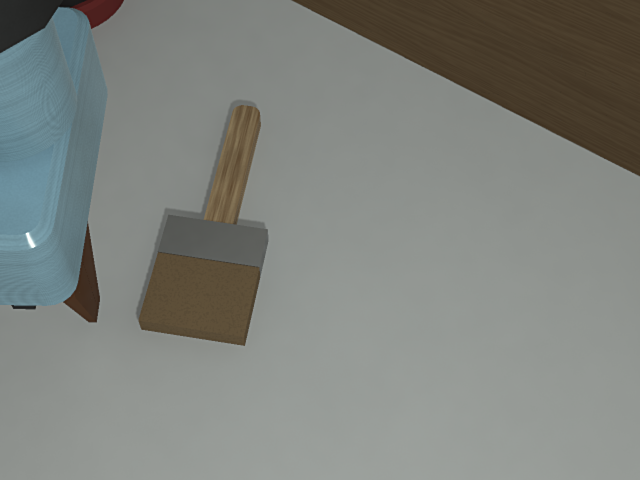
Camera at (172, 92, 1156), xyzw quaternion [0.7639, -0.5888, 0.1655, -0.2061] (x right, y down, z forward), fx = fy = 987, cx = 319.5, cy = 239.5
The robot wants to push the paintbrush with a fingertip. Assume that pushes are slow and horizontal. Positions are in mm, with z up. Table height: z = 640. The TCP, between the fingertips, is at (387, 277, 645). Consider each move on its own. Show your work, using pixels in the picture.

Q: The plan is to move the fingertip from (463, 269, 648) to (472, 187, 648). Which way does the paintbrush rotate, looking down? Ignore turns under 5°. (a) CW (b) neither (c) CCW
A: Center of mass: (215, 240)
Path: (151, 203) to (285, 222)
Looking along the push, its line passes 18 mm left of the center of mass.
Pushing on the left turns it clockwise.
Answer: a

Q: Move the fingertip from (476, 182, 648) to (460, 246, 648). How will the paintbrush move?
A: Center of mass: (215, 240)
Path: (295, 217) to (185, 217)
Looking along the push, its line passes 15 mm right of the center of mass.
Pushing on the right turns it counterclockwise.
Answer: It slides, and turns counterclockwise by about 25° (seen from above).

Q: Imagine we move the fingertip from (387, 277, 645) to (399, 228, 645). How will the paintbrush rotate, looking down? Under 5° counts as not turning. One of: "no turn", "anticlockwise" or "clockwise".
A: Center of mass: (215, 240)
Path: (95, 311) to (182, 313)
Looking along the push, its line passes 48 mm right of the center of mass.
Pushing on the right turns it counterclockwise.
Answer: anticlockwise

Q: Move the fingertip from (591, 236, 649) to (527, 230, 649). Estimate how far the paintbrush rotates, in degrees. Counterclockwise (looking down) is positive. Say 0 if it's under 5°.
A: Center of mass: (215, 240)
Path: (262, 58) to (243, 134)
Looking along the push, its line passes 1 mm left of the center of mass.
That leaves almost no lever to turn it.
Answer: 0

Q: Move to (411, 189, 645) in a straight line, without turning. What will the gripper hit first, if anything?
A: Path of the gripper's tip: (95, 311) to (252, 310)
Height above the table: 5 mm to 5 mm
After 25 mm, a finger hits the paintbrush at (139, 320).
Answer: The paintbrush

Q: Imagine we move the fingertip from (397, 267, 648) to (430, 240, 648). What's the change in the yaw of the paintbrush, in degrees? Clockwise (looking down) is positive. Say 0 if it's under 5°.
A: Center of mass: (215, 240)
Path: (116, 297) to (179, 260)
Looking along the push, its line passes 1 mm right of the center of mass.
The fingertip meets that side 45° from head-on, so it slides along it, and the force ends up right of the center of mass.
That turns it counterclockwise.
Answer: -8

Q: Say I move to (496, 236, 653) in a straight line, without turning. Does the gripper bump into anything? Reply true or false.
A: Path of the gripper's tip: (95, 311) to (219, 168)
Height above the table: 5 mm to 13 mm
After 57 mm, a finger hits the paintbrush at (159, 247).
Answer: true
